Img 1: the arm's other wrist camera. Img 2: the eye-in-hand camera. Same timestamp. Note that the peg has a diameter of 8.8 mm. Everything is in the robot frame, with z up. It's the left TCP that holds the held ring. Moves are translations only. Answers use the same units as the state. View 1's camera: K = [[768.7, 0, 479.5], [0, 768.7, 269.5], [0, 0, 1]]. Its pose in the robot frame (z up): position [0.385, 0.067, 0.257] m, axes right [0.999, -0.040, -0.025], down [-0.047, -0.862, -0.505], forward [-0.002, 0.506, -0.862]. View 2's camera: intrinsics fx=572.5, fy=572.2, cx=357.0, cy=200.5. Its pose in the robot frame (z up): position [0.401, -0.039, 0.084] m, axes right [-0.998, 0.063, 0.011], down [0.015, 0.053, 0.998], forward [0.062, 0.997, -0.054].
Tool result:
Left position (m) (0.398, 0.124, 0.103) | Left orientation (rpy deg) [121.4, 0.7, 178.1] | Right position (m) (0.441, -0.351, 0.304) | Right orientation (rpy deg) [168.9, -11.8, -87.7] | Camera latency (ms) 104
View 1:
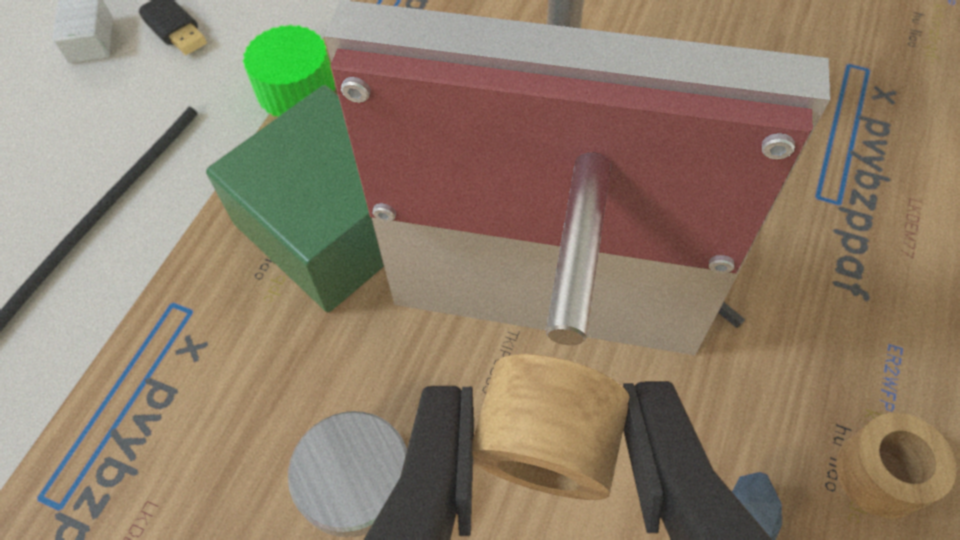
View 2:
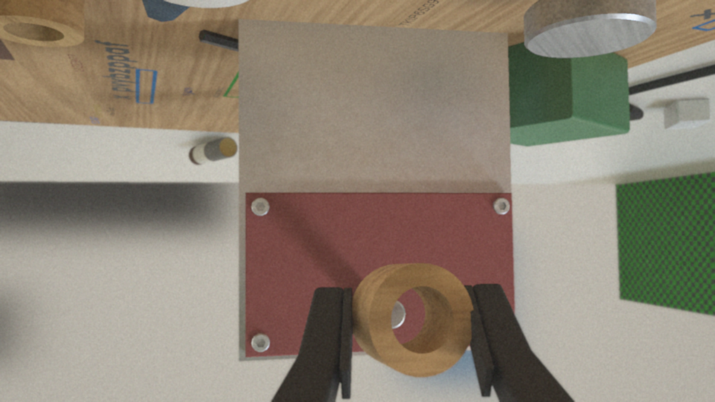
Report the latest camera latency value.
104 ms

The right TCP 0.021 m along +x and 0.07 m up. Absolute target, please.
(0.462, -0.351, 0.374)
